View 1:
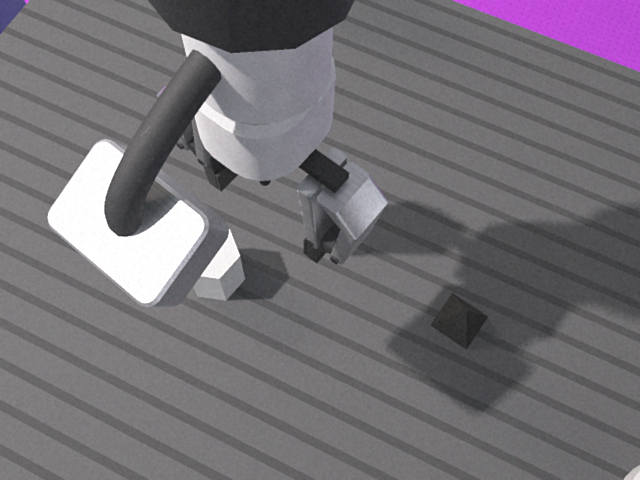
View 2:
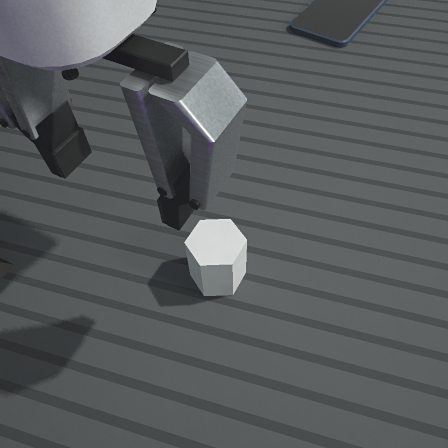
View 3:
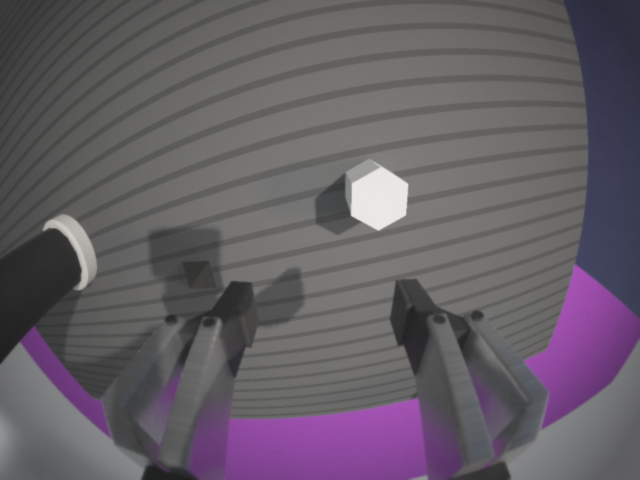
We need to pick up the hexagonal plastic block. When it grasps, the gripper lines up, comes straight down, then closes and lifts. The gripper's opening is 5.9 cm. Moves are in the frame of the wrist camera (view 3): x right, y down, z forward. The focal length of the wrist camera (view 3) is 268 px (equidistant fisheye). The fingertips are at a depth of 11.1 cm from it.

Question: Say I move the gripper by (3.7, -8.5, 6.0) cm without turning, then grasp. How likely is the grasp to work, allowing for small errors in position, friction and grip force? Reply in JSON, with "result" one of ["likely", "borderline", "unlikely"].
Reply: {"result": "unlikely"}

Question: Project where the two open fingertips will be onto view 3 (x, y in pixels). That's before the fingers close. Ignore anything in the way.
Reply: (333, 152) and (418, 155)

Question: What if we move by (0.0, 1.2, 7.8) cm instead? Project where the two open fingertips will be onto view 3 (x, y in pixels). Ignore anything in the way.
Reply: (281, 294) and (363, 293)
